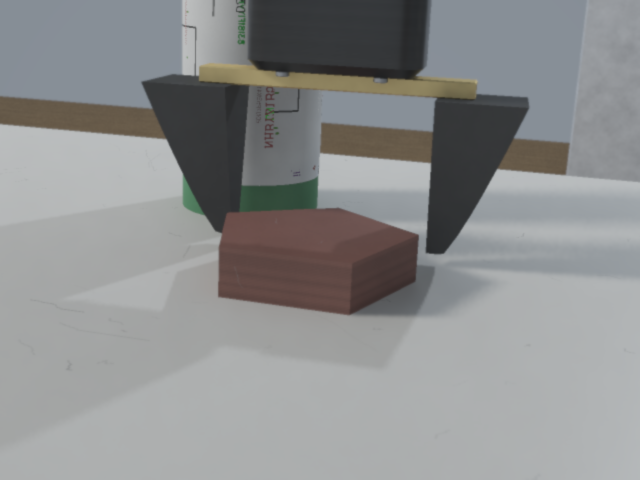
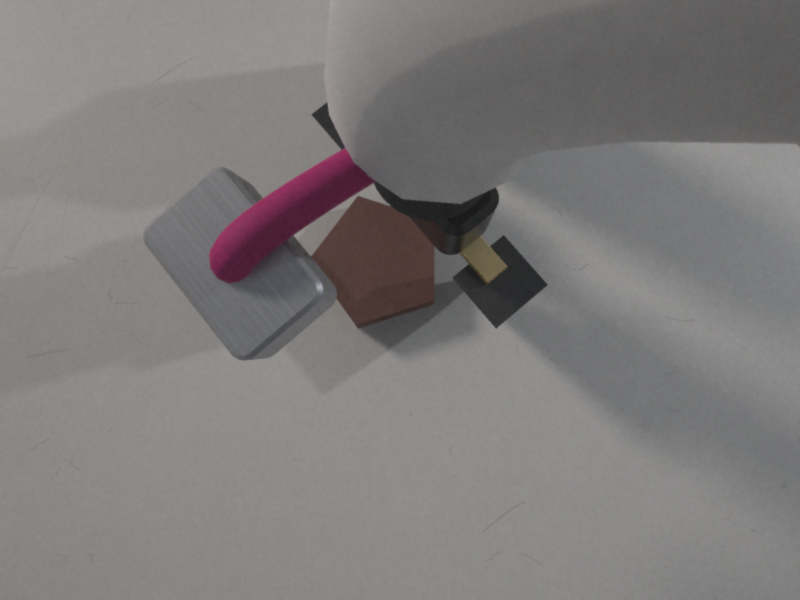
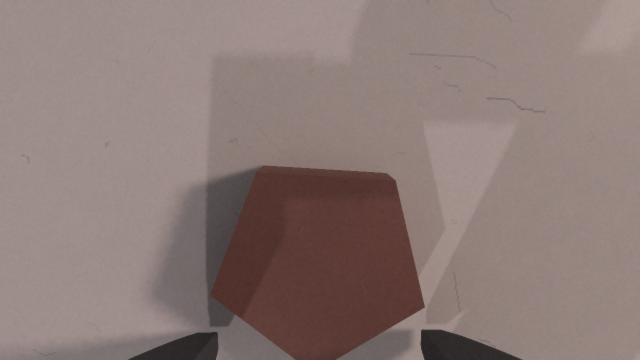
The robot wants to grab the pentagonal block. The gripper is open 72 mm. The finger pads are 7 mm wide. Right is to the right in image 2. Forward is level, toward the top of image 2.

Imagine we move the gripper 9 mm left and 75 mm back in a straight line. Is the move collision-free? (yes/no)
no
